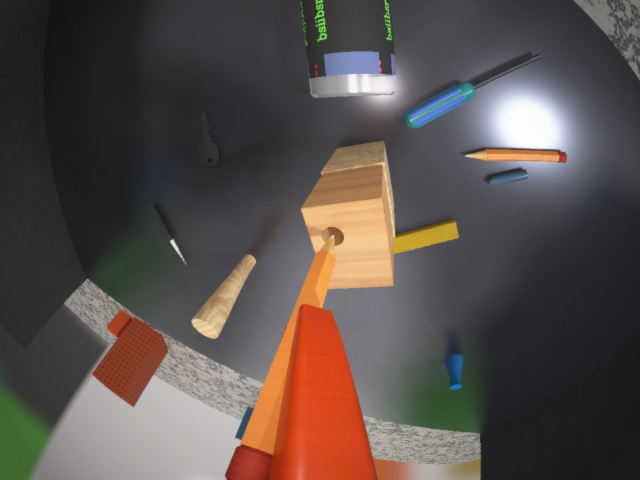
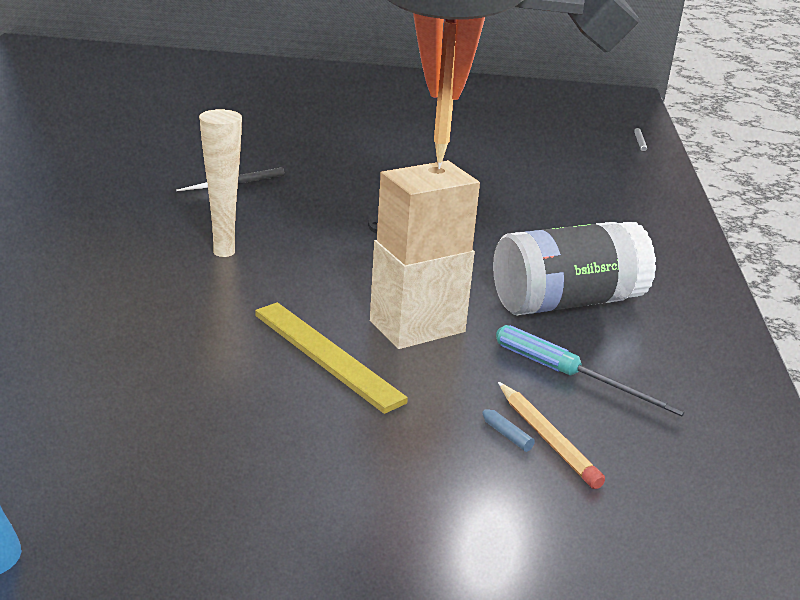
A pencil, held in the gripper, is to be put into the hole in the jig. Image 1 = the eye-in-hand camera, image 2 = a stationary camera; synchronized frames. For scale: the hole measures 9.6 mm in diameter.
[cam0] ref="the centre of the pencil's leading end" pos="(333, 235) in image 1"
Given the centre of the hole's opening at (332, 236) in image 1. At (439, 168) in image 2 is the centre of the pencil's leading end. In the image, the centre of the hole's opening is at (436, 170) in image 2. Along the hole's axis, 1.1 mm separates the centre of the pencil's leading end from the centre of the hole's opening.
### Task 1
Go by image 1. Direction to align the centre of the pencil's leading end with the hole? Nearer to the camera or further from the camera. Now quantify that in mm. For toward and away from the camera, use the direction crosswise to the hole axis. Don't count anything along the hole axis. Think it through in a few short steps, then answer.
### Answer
Image 1: leading end at (333, 235), hole at (332, 236)
Image 2: leading end at (439, 168), hole at (436, 170)
Let g be the gap along the axis, d the offset away from image 1's camera, and s the offset to the right in image 1
s ≈ -0.1 mm
In image 1 it looks -0.4 mm out along the axis: 0.57 g + 0.82 d = -0.4
In image 2 it looks 1.1 mm out along the axis: 0.92 g - 0.03 d - 0.38 s = 1.1
Solving: g = 1.1 mm, d = -1.3 mm
Answer: 1.3 mm further

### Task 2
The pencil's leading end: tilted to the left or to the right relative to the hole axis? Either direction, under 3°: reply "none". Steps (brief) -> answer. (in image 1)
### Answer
Leading end at (333, 235)
50 mm back along its center line: (298, 336)
If it were straight, that would be at (298, 336)
The difference has a component of 0.0 px to the right
At about 3.72 px/mm, that's 0.0 / 3.72 = 0.0 mm
Its rear end leans asin(0.0 / 50) = 0° that way
Answer: none

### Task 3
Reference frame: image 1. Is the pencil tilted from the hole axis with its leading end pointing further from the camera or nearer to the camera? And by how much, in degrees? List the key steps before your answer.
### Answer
Leading end at (333, 235)
50 mm back along its center line: (298, 336)
If it were straight, that would be at (298, 336)
The difference has a component of 0.0 px nearer to the camera
At about 1.91 px/mm, that's 0.0 / 1.91 = 0.0 mm
Its rear end leans asin(0.0 / 50) = 0° that way
Answer: 0°

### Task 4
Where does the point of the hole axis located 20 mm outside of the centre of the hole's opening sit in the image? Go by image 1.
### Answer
(322, 267)

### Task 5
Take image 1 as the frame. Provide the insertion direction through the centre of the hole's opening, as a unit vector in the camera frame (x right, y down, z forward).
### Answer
[0.23, -0.56, 0.80]

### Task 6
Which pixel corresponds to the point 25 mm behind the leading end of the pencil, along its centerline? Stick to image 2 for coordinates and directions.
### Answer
(442, 126)

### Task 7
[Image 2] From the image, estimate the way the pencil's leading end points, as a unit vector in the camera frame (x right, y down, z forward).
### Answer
[-0.06, 0.86, 0.51]

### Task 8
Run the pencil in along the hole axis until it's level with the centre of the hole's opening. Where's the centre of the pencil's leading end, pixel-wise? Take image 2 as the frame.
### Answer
(438, 170)

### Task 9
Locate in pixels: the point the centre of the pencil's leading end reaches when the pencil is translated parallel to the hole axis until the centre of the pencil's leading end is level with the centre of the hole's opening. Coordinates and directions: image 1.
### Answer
(333, 234)
